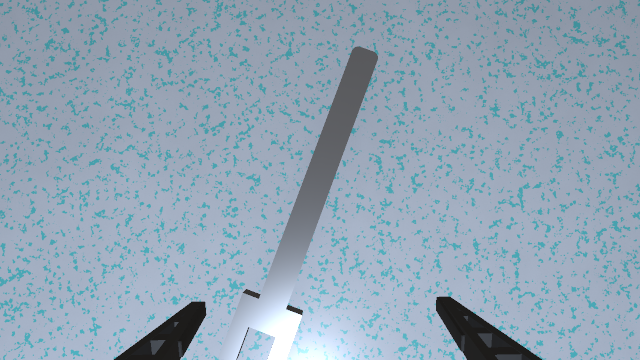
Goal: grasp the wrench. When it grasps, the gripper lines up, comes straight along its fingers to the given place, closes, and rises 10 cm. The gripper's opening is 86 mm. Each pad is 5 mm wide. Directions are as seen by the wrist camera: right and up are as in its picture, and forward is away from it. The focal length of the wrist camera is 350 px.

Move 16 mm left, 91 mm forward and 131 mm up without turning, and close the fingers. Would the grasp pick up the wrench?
No.
